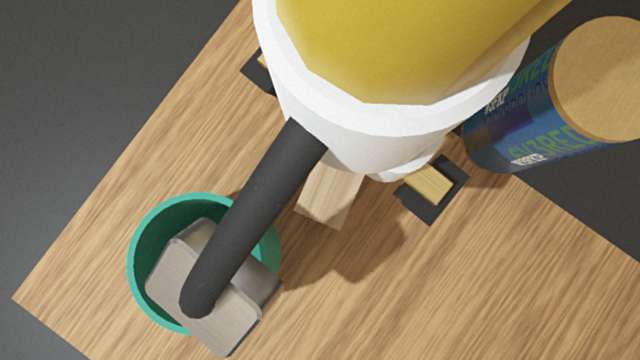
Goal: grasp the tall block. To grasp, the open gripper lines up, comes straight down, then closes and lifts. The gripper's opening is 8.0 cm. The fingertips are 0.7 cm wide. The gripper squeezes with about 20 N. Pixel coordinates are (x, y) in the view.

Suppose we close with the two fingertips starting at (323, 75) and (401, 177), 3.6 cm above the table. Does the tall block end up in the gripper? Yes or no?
No
